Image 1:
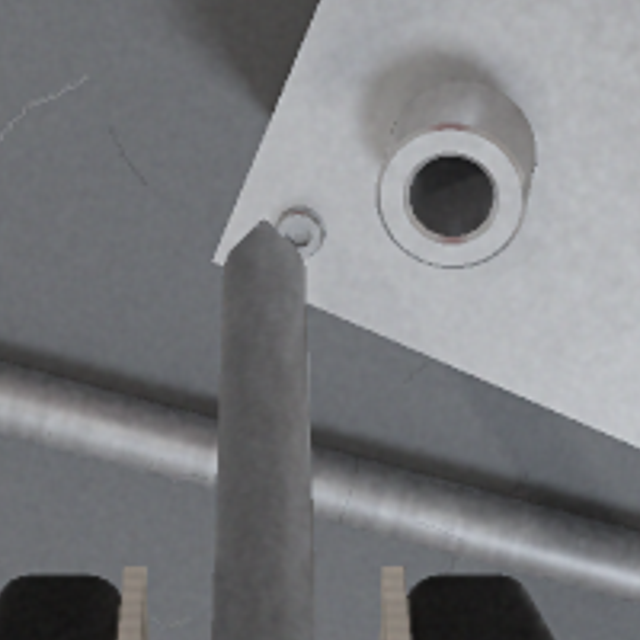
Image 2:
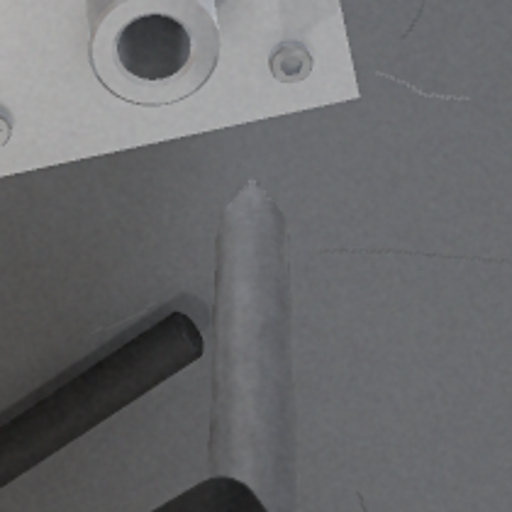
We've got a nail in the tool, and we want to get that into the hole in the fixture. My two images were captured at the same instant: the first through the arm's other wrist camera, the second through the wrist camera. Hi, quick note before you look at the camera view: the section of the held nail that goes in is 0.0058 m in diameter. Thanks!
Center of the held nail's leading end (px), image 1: (264, 225)
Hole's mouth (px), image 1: (450, 199)
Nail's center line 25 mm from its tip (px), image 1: (264, 371)
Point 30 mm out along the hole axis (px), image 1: (407, 370)
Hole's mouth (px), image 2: (154, 50)
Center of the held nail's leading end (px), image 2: (252, 184)
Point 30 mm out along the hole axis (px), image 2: (170, 252)
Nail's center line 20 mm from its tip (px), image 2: (252, 298)
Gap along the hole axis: 4.9 mm
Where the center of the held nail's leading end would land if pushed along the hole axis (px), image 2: (247, 153)
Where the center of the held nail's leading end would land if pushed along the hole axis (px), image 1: (274, 200)
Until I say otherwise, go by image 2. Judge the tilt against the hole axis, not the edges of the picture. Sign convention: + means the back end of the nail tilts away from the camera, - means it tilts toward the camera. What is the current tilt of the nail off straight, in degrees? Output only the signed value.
-8
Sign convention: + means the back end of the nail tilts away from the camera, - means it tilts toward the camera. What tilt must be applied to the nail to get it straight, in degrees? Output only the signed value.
+8
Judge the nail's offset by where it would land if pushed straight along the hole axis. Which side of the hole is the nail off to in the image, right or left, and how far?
Right, 6.9 mm
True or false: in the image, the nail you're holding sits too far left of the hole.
False
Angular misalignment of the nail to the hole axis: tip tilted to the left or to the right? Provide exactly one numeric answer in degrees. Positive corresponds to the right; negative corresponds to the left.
4
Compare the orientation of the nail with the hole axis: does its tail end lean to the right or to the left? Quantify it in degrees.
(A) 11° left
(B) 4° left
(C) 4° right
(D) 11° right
B
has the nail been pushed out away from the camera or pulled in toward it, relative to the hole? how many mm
pushed out away from the camera, 11.3 mm
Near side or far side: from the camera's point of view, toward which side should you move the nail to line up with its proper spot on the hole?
Near side
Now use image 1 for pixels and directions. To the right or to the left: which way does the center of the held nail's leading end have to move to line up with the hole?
Right
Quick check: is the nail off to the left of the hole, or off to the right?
It's off to the left.
